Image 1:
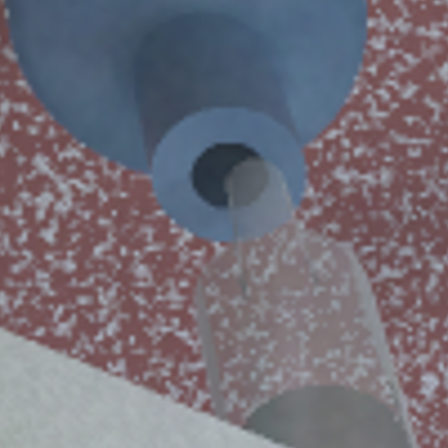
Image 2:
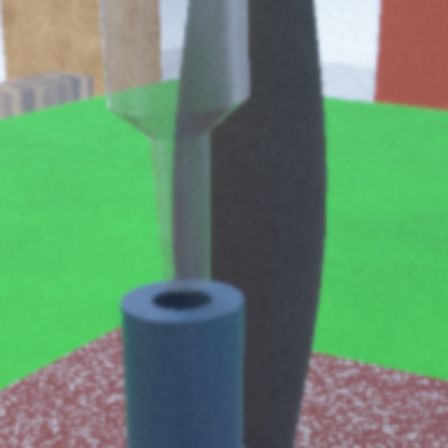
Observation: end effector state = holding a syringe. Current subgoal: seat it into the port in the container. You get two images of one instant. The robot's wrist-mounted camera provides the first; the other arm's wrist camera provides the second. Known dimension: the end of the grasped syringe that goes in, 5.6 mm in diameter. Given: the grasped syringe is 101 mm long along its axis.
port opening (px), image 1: (229, 176)
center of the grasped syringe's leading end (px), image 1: (255, 184)
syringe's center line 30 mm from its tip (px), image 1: (306, 394)
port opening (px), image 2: (181, 299)
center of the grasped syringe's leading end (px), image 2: (186, 284)
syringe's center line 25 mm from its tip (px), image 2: (173, 18)
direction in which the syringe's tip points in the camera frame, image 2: [0.11, 0.88, 0.46]
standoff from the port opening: 0.9 mm
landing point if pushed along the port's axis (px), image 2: (187, 293)
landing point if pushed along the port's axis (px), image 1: (253, 178)
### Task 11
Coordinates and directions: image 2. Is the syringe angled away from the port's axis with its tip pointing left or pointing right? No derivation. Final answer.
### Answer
right
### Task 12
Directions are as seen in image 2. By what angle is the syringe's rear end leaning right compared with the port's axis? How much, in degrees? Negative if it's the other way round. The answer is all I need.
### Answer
-2
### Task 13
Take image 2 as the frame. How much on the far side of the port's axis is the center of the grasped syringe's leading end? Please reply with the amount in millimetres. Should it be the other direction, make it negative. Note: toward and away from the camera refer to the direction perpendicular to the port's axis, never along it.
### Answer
+1.8
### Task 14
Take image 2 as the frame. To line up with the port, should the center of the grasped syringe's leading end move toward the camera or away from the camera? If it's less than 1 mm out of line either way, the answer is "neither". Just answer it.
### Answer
toward
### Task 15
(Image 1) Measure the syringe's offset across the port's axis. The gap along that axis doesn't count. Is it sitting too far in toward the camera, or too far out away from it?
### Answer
Too far out away from it
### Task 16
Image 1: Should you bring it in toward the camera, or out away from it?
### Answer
In toward the camera
